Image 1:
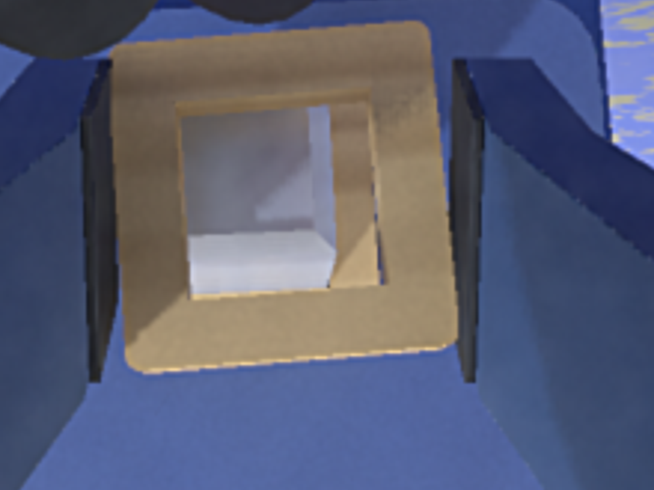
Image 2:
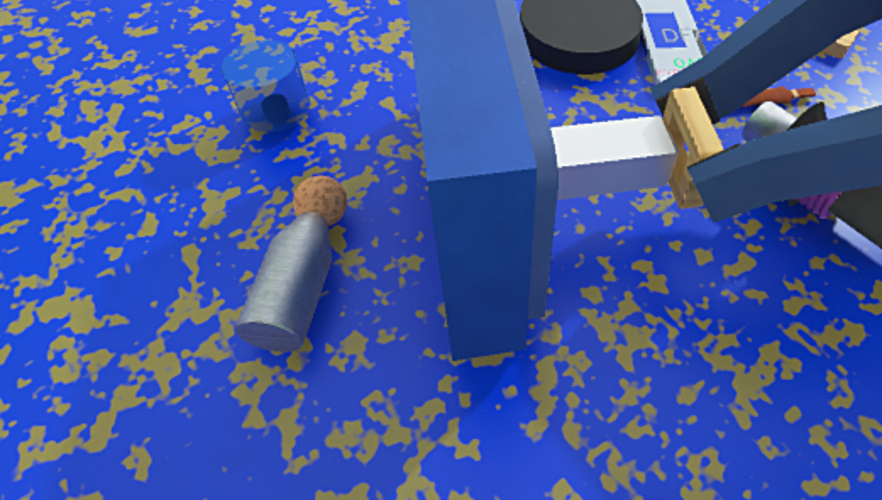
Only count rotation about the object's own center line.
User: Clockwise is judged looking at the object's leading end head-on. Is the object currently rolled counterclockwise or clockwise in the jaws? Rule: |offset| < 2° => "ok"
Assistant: clockwise
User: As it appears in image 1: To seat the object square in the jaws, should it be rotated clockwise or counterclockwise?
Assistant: clockwise
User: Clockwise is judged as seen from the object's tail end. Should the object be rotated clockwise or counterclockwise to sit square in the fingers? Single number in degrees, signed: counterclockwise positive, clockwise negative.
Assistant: -5
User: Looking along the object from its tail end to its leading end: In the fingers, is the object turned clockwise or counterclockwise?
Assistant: counterclockwise
